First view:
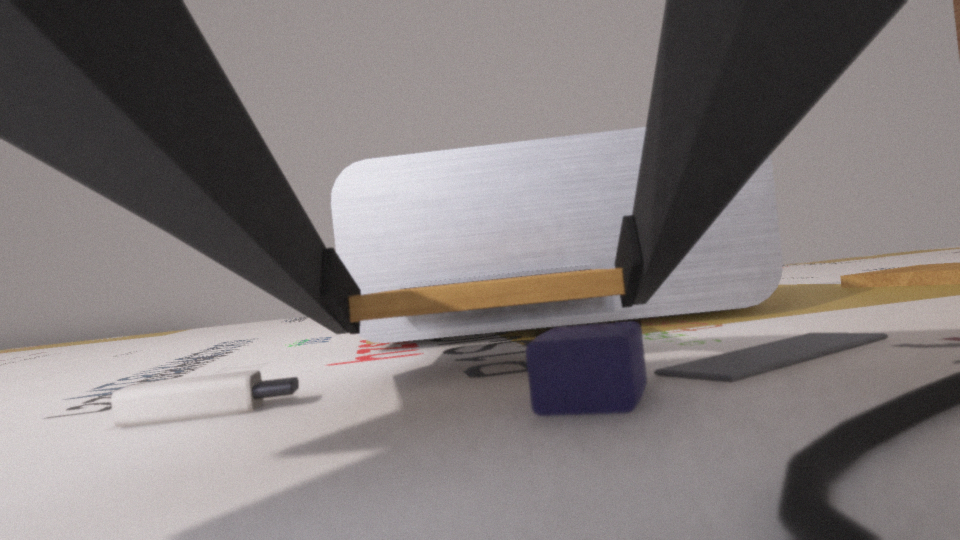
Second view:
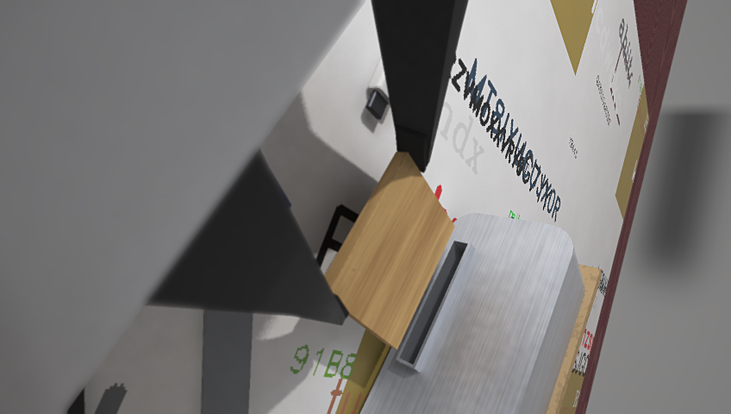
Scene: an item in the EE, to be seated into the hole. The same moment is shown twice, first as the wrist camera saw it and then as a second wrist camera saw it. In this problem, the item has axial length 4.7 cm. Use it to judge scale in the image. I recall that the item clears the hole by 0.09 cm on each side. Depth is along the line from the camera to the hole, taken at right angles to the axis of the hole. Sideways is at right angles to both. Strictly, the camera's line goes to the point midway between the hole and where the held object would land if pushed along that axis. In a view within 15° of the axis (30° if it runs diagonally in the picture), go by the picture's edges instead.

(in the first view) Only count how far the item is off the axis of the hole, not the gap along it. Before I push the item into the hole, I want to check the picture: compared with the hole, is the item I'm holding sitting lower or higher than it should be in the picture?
higher
